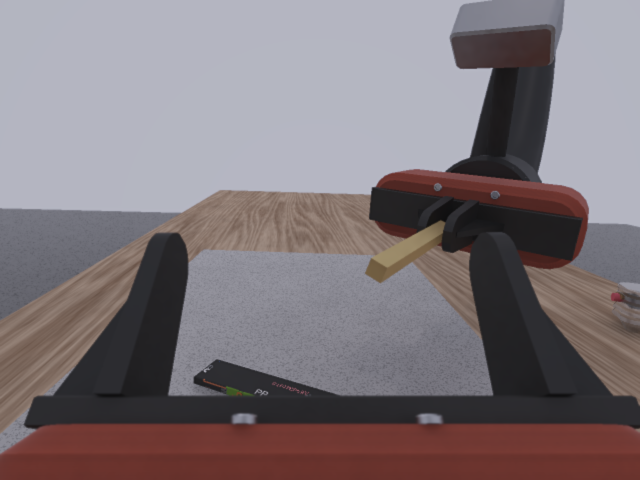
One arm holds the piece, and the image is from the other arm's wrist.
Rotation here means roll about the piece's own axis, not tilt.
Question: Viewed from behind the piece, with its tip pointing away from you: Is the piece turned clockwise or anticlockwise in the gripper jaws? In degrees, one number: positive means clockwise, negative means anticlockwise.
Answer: -16.7
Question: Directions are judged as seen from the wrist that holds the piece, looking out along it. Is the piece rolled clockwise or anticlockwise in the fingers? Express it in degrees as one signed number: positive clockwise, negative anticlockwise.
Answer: -16.7
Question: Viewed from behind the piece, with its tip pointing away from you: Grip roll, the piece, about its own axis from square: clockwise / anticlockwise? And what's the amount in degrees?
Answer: anticlockwise, 16.7 deg
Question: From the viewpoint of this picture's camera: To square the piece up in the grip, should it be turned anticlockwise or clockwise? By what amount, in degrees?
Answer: anticlockwise, 16.7 deg
